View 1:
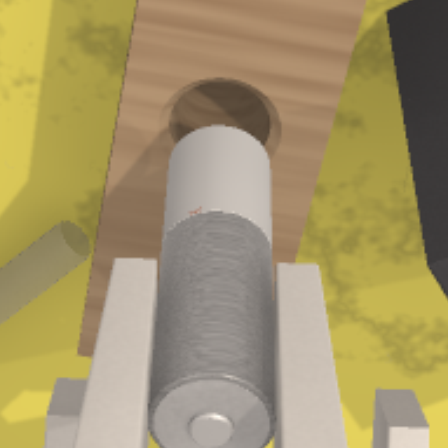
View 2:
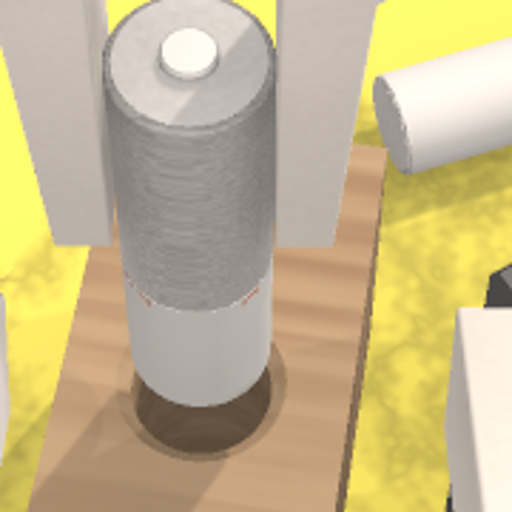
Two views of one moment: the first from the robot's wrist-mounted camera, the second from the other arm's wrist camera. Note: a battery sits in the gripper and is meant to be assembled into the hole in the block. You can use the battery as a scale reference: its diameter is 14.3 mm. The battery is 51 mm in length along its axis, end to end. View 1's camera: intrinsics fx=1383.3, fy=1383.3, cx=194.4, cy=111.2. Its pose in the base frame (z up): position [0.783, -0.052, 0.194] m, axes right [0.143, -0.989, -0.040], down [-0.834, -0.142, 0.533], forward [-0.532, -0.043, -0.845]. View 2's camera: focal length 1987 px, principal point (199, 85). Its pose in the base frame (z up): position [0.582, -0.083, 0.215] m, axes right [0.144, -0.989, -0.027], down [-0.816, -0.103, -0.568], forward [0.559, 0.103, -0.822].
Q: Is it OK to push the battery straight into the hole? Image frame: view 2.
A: Yes. It's lined up and straight, so guide it straight in.
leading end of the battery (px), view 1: (219, 166)
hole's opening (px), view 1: (219, 130)
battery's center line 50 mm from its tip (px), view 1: (211, 424)
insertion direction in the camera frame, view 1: [0.04, -0.53, 0.85]
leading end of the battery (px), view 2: (200, 344)
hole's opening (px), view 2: (201, 382)
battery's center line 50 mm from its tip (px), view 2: (189, 59)
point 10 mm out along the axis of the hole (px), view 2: (198, 338)
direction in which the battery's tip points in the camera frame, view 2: [0.02, 0.57, 0.82]
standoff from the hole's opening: 9.0 mm
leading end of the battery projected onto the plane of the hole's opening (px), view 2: (202, 383)
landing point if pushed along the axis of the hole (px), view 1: (220, 131)
